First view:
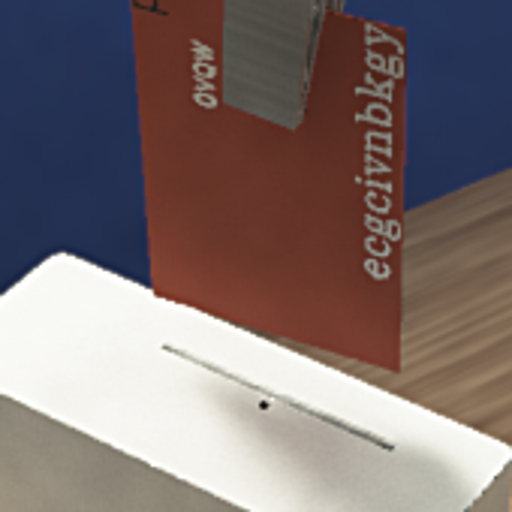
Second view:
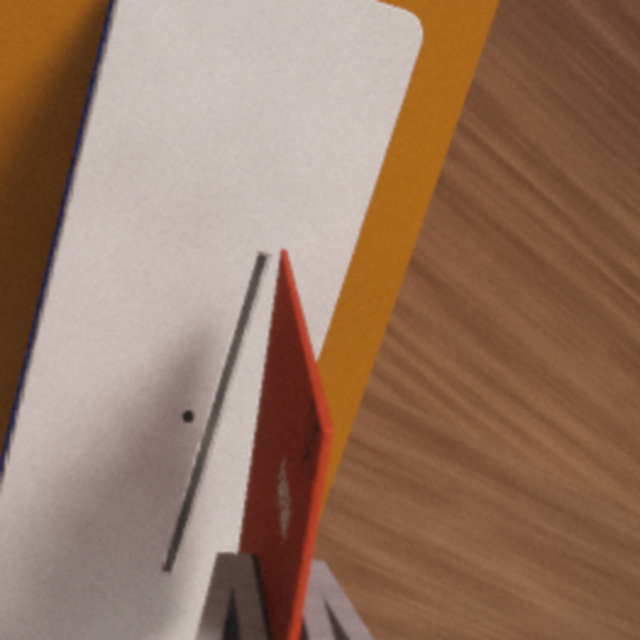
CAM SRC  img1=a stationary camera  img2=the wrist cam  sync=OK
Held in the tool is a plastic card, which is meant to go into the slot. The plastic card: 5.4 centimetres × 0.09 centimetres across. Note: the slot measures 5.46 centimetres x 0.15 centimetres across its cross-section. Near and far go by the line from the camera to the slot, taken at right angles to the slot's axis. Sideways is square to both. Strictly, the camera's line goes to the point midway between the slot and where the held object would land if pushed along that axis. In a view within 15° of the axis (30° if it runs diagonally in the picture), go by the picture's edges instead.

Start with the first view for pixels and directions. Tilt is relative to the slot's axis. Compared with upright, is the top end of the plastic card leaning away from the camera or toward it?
toward

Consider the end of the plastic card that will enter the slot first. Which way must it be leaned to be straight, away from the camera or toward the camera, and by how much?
Toward the camera, 7°

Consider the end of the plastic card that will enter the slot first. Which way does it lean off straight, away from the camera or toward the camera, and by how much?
Away from the camera, 7°

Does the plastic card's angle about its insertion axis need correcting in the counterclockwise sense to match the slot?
No.

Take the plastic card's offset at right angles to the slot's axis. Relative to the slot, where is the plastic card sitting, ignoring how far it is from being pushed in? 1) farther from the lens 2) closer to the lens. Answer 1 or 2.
1

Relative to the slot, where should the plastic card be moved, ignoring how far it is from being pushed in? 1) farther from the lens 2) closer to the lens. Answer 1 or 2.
2
